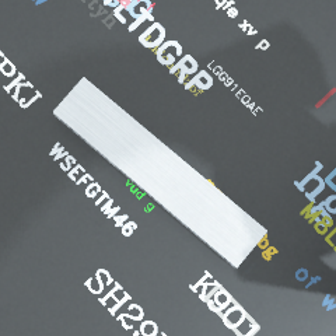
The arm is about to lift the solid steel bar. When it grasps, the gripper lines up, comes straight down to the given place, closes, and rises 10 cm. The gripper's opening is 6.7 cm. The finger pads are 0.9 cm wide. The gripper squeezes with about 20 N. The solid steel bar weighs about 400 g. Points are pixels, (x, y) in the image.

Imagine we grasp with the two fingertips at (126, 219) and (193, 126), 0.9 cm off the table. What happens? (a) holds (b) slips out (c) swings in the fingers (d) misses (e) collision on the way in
a
